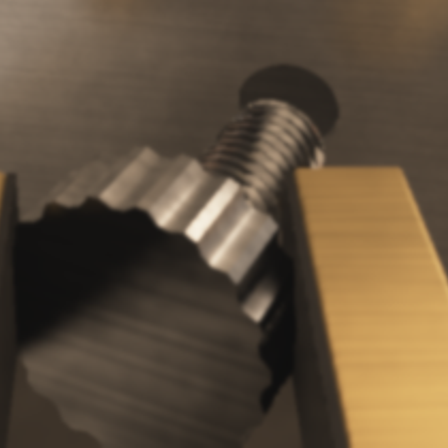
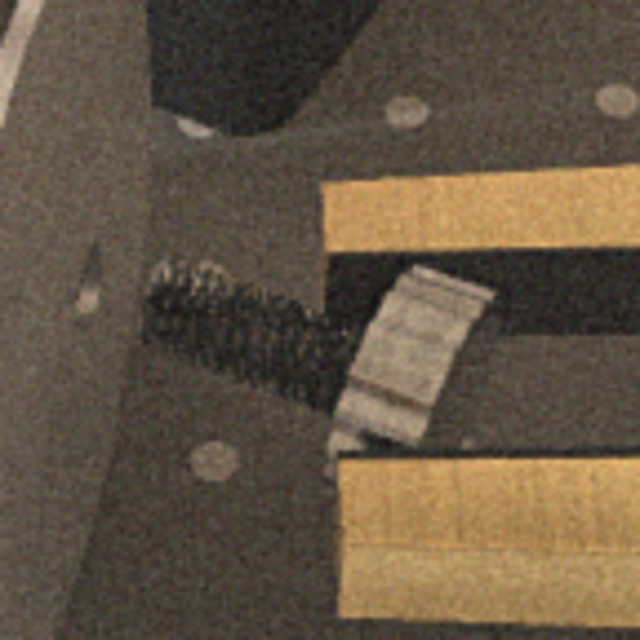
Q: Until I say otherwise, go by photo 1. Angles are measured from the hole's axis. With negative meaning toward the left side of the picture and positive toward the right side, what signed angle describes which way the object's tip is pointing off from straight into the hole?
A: +15°

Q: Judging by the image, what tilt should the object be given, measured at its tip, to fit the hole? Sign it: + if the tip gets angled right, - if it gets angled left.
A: -15°

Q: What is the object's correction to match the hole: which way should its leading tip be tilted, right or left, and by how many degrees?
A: Left, 15 degrees
